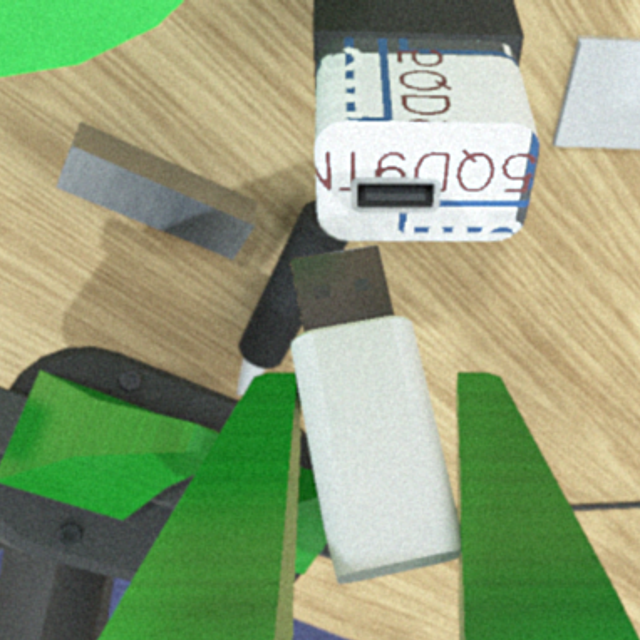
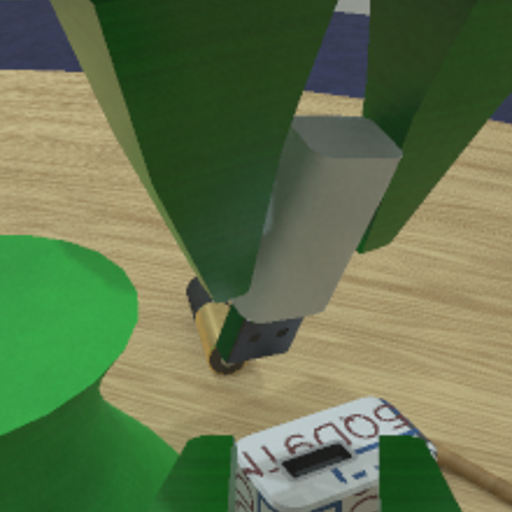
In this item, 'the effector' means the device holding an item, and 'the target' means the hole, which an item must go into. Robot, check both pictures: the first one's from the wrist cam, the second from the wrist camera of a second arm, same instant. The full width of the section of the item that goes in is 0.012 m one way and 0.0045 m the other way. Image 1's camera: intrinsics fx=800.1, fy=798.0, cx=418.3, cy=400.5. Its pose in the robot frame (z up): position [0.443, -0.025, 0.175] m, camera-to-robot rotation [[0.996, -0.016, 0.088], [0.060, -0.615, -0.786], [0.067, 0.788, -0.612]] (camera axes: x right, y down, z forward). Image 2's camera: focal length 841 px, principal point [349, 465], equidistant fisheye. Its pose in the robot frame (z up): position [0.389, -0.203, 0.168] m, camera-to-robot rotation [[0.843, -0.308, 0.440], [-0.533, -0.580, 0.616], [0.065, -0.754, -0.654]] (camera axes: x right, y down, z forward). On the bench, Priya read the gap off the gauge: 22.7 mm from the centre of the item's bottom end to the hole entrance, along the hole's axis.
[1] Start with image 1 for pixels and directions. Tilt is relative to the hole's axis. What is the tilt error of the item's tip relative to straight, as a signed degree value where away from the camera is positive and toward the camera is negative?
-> -18.7°
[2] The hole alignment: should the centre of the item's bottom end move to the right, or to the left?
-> right
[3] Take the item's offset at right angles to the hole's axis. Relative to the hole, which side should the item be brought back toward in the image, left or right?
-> Right
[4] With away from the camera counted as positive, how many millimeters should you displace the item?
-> 7.2 mm
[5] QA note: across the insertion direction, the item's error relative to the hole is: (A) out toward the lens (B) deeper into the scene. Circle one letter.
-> A
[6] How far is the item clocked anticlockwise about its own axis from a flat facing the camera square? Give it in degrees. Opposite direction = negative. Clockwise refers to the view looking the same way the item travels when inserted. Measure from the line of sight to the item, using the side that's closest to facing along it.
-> -3.3
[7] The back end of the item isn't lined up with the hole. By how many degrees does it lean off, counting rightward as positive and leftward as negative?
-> +9.2°
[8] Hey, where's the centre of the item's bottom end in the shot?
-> [335, 259]
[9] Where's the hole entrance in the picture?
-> [395, 195]
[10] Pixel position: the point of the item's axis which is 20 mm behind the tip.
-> [363, 394]
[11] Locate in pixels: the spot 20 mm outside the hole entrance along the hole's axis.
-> [402, 281]
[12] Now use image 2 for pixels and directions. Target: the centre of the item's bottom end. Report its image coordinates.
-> [251, 349]
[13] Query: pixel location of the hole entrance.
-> [317, 460]
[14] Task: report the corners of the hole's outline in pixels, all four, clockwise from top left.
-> [280, 462], [339, 442], [353, 457], [293, 479]
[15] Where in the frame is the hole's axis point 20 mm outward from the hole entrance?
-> [322, 368]
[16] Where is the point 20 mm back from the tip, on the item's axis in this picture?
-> [291, 259]
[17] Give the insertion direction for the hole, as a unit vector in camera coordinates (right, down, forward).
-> [-0.06, 0.75, 0.65]
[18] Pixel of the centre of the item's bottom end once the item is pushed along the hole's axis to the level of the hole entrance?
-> [252, 454]
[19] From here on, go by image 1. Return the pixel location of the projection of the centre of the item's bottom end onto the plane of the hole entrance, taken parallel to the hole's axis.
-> [334, 159]
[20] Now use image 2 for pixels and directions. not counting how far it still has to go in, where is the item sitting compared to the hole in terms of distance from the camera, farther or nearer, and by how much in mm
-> farther, 1.1 mm
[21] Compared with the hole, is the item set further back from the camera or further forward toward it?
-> Further back
